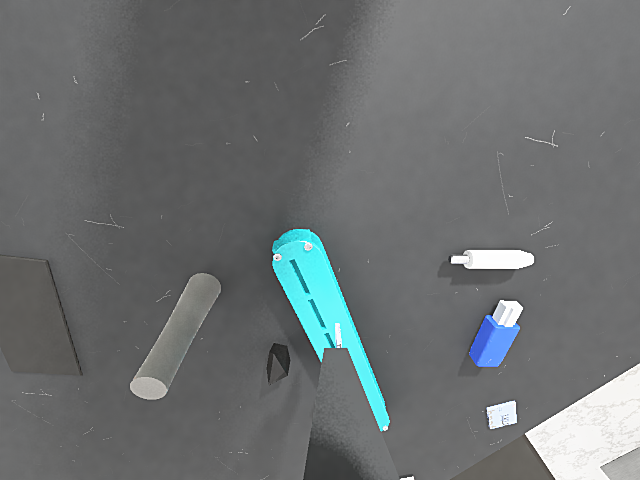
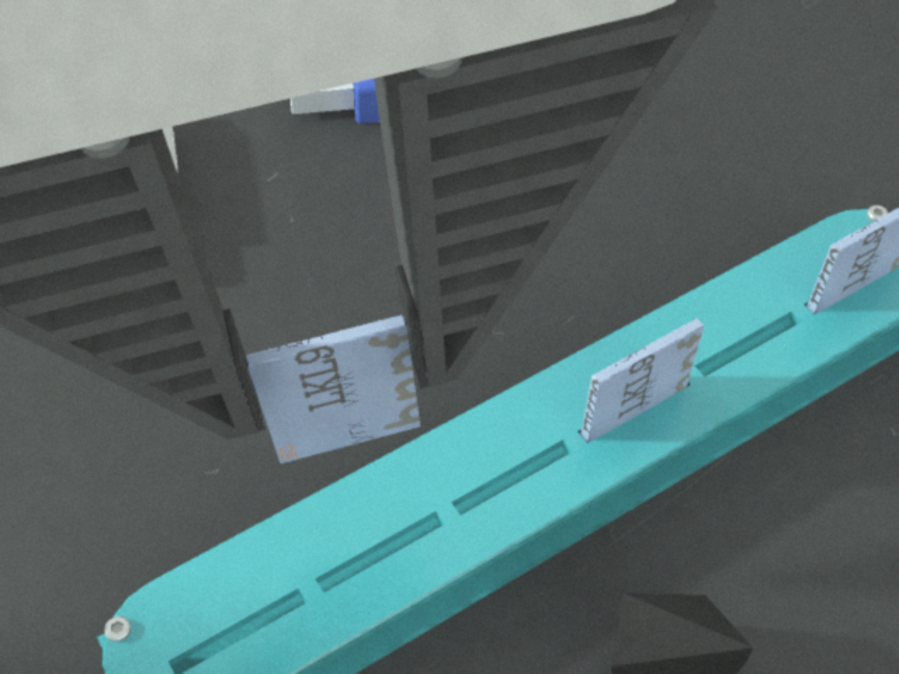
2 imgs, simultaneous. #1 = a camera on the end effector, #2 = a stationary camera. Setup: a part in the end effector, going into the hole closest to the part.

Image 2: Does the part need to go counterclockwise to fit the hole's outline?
Yes
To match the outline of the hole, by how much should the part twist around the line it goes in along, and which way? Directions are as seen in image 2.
Anticlockwise, 17.6°.
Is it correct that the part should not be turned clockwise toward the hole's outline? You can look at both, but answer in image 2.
Yes
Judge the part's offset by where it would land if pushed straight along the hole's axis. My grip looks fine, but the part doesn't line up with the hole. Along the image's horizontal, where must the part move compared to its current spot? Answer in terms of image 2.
To the right of it.
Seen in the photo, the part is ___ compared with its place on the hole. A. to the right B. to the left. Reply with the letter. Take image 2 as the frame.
B
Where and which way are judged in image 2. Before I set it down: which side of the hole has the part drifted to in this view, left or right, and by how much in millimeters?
Left, 4.3 millimeters
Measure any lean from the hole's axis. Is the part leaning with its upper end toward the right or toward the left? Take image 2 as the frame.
Its upper end is leaning toward the left.
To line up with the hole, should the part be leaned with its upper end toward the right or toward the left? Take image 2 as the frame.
Its upper end should be leaned toward the right.
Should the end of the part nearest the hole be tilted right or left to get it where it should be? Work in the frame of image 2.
left
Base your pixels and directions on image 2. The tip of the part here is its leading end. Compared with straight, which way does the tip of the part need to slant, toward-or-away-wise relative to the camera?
Toward the camera
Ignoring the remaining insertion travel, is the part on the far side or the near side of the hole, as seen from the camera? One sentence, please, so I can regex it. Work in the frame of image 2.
It is on the far side.
